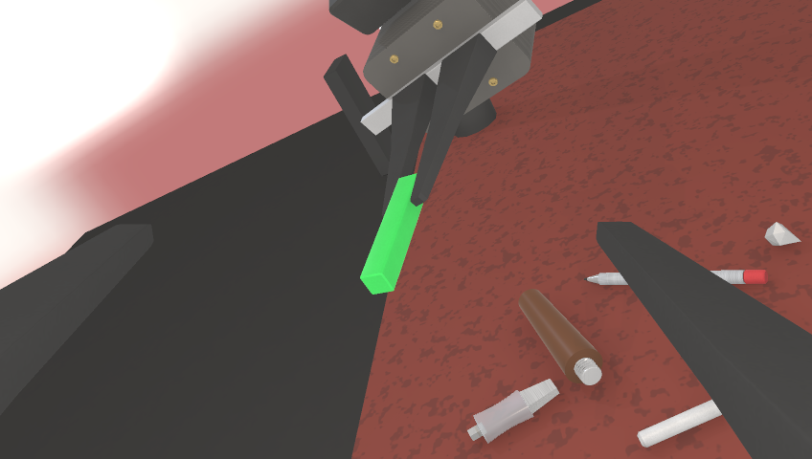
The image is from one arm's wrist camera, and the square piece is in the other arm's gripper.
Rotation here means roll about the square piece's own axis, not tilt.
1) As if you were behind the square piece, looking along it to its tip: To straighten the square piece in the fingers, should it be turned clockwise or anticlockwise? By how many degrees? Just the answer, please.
16° clockwise

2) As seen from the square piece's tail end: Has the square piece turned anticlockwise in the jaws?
Yes

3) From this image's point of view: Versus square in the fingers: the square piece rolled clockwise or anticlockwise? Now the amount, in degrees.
16° clockwise

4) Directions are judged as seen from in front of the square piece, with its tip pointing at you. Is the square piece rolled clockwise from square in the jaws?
Yes
